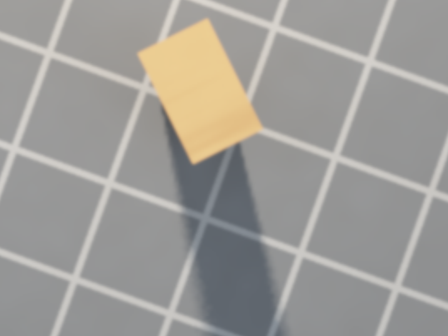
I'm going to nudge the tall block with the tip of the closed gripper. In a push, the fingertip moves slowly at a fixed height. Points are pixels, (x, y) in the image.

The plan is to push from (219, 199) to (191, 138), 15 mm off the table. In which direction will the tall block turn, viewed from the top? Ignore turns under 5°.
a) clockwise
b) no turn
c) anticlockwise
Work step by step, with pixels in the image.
In the image, it goes mostly up.
The center of mass is at (197, 98).
The push's line passes left of the center of mass.
Pushing up, left of the center of mass, turns it clockwise.
Answer: a
